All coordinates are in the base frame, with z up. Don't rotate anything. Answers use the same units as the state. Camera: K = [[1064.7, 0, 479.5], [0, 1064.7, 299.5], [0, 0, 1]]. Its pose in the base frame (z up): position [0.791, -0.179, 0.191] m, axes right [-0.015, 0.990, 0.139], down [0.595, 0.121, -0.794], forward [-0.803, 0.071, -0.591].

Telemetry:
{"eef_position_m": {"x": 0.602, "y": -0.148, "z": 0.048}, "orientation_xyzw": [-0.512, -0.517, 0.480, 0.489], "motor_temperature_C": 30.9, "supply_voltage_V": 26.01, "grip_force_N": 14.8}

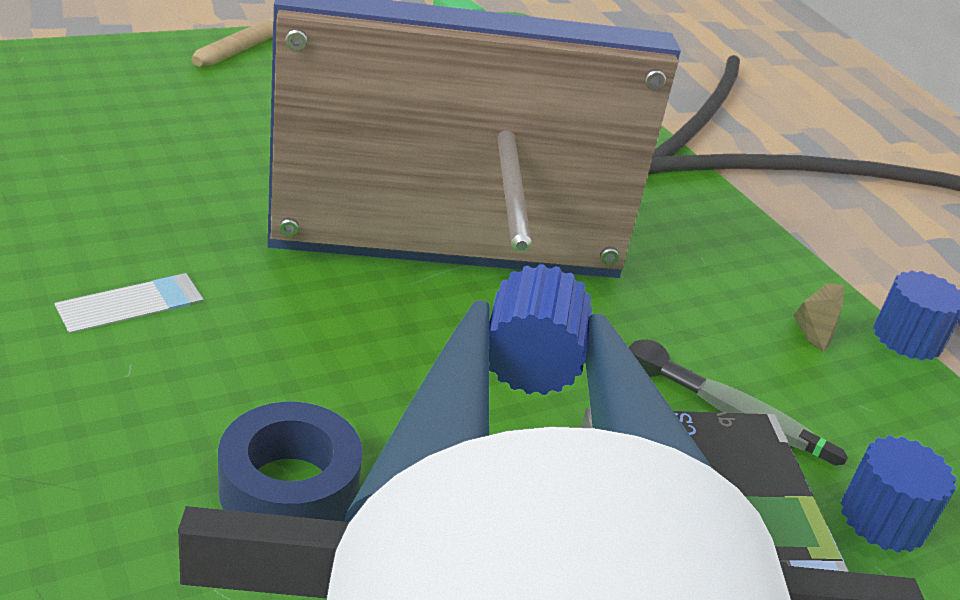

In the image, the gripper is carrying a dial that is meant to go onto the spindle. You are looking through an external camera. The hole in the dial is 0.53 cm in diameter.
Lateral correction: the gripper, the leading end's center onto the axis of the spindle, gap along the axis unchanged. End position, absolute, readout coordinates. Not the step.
{"x": 0.602, "y": -0.151, "z": 0.048}
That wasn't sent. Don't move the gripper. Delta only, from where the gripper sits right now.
{"x": 0.000, "y": 0.000, "z": 0.000}
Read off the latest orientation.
[-0.512, -0.517, 0.480, 0.489]
